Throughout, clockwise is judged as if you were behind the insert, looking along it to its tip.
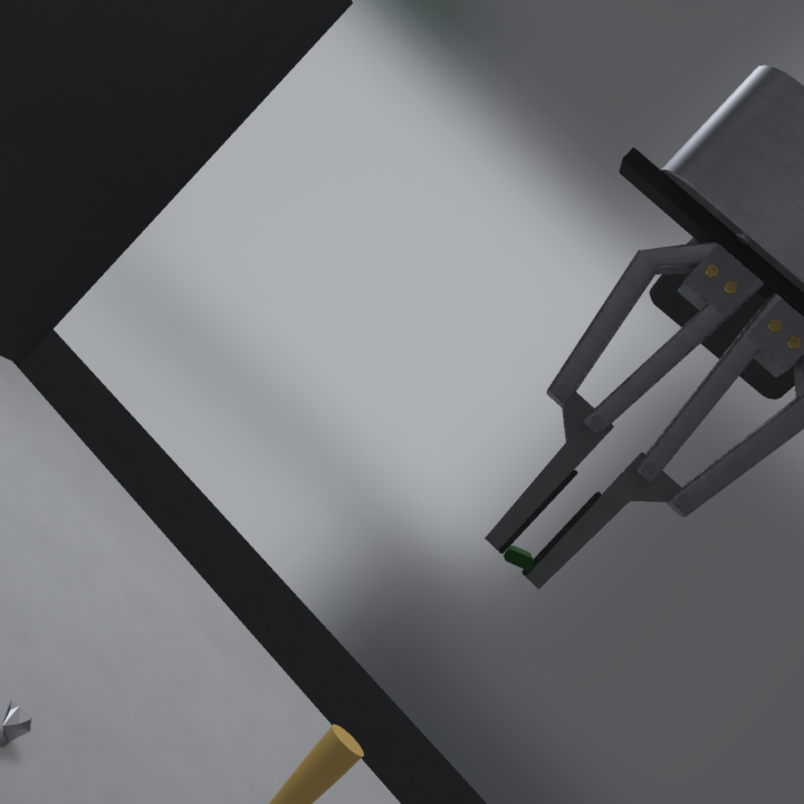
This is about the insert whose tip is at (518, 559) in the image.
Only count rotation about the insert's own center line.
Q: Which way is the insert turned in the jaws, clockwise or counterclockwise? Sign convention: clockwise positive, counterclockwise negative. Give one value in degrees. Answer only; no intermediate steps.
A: 20
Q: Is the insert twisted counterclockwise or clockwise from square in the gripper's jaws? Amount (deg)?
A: clockwise, 20°
